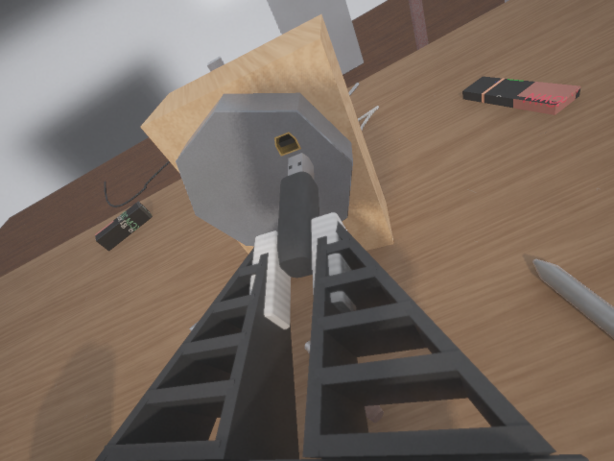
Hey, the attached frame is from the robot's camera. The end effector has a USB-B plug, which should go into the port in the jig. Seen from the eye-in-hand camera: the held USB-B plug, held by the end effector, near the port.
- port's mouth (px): (286, 143)
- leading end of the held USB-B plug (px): (299, 162)
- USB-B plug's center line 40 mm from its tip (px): (299, 252)
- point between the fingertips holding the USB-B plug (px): (300, 233)
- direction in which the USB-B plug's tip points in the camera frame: [0.00, -0.79, 0.61]
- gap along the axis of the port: 1.7 cm
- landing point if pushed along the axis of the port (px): (302, 138)
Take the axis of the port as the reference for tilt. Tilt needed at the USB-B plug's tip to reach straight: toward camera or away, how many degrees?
Away, 6°
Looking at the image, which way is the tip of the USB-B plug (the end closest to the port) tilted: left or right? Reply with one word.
left
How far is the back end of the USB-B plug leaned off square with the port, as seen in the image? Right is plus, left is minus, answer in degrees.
4°
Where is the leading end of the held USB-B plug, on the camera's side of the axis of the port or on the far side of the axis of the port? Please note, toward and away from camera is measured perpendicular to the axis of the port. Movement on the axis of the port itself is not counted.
camera's side
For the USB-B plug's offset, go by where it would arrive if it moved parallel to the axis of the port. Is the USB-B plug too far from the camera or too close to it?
Too close to the camera, by 4 mm.
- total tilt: 8°
